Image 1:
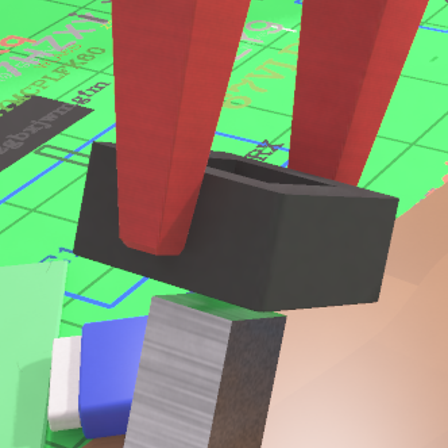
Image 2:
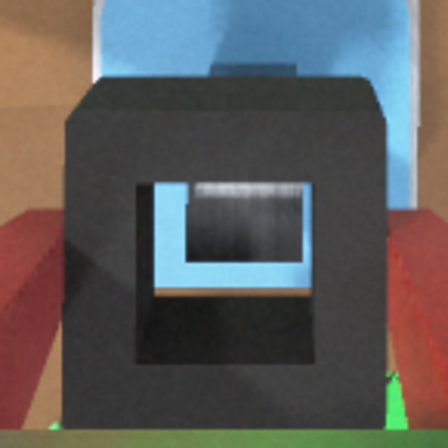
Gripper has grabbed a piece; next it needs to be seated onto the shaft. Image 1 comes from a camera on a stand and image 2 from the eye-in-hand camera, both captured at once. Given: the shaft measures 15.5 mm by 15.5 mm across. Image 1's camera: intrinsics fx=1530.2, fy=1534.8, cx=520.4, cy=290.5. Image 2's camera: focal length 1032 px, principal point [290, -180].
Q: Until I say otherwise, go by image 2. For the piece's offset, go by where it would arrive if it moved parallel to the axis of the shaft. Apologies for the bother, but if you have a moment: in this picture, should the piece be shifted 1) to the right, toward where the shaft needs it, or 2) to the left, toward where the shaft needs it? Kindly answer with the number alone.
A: 1
